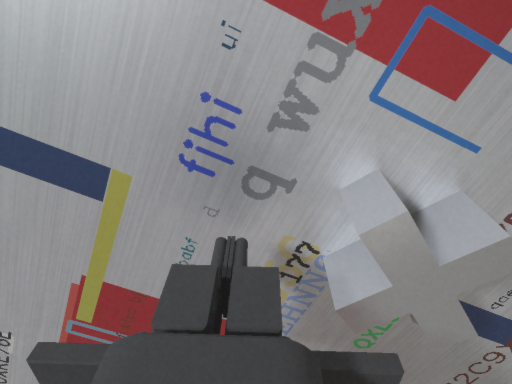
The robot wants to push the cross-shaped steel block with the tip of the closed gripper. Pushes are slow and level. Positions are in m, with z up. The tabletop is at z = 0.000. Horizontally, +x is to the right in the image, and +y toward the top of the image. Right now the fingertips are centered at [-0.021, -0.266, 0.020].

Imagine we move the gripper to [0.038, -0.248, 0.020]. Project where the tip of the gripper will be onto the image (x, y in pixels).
[384, 221]

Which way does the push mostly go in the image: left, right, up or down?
right

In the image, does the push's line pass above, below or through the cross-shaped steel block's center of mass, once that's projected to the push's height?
Above it

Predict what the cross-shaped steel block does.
It slides, and turns clockwise by about 25° (seen from above).

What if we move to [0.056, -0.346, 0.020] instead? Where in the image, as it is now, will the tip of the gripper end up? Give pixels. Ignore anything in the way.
[380, 371]

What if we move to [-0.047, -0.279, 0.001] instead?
[182, 247]
